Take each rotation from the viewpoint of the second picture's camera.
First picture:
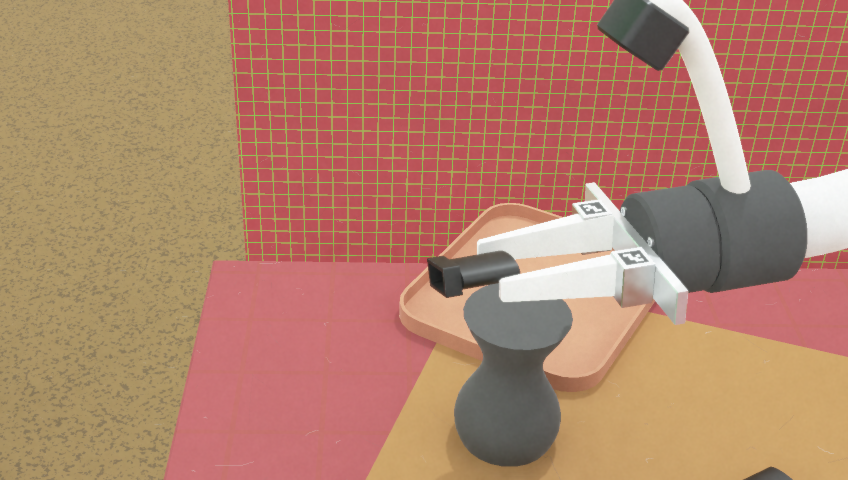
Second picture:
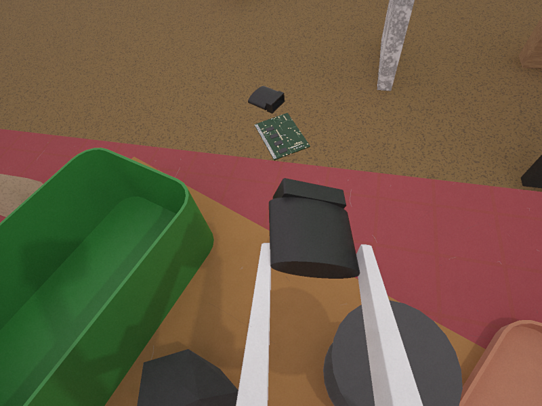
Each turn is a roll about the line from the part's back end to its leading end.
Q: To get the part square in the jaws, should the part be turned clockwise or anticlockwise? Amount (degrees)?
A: anticlockwise, 19 degrees
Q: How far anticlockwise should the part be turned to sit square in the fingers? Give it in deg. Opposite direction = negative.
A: 19
